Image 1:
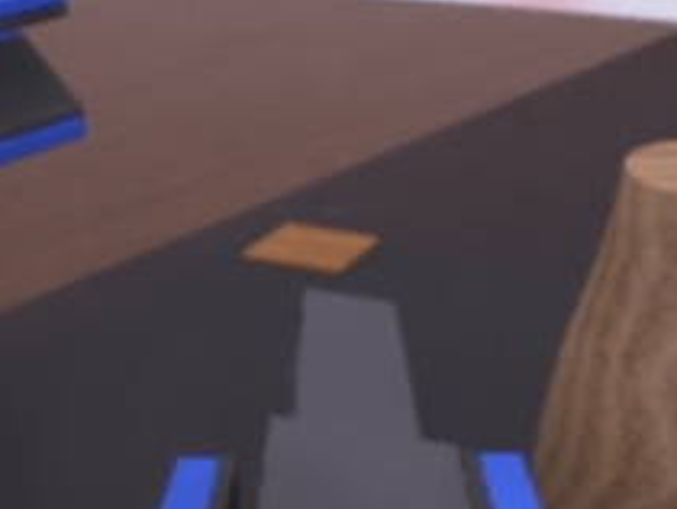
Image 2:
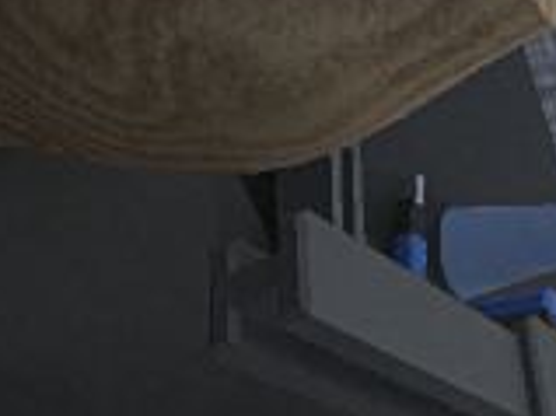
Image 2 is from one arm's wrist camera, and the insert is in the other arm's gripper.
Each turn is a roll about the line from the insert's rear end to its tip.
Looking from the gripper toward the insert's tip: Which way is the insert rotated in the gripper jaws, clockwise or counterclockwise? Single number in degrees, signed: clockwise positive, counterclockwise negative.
+10
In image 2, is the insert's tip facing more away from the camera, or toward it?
toward
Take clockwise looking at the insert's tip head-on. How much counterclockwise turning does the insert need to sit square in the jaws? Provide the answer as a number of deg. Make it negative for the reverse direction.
-10
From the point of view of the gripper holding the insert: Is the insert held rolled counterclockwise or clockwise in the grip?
clockwise
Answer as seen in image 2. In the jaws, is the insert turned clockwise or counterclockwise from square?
counterclockwise
